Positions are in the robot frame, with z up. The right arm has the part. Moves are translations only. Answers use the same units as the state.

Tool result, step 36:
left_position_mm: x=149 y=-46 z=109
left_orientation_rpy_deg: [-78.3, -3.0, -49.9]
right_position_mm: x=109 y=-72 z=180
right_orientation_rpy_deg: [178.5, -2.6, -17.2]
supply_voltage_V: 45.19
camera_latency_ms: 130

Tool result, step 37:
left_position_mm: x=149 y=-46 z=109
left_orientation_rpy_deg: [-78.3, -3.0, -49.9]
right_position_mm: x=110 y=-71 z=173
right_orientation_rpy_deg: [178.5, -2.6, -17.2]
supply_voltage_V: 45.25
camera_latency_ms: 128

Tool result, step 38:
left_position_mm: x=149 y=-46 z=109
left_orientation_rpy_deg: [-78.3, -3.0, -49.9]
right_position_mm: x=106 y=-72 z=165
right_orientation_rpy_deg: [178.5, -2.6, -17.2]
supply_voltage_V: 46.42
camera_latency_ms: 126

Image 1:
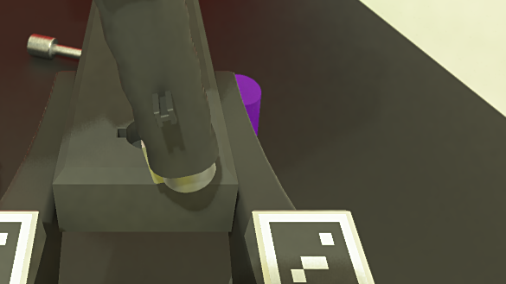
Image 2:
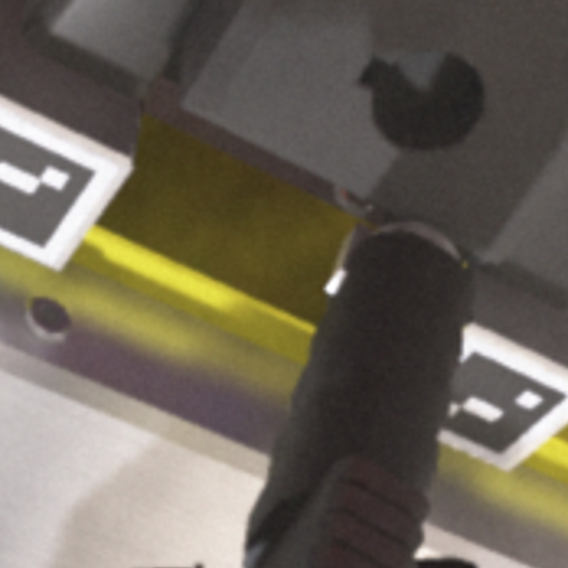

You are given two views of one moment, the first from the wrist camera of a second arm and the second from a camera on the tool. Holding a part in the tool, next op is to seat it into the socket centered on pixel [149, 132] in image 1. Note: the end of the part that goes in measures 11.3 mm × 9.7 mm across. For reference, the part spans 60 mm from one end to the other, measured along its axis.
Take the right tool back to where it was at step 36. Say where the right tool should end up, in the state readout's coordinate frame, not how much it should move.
x=109 y=-72 z=180

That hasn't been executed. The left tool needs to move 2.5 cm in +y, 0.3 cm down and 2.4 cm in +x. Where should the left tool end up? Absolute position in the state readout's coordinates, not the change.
x=173 y=-21 z=106
